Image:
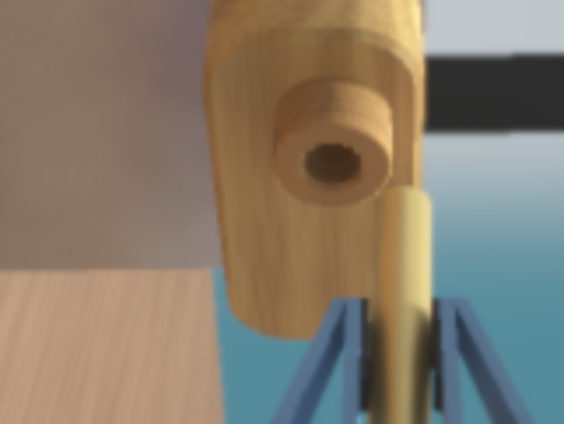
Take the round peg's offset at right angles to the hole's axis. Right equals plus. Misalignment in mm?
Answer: 10.4 mm

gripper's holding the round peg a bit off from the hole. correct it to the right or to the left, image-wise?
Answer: to the left

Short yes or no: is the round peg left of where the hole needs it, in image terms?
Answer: No

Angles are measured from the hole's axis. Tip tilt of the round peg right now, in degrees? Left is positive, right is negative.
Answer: -2°

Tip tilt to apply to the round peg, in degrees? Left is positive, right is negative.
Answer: +2°

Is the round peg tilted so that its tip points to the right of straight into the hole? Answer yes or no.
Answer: yes

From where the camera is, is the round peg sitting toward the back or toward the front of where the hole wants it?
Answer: front
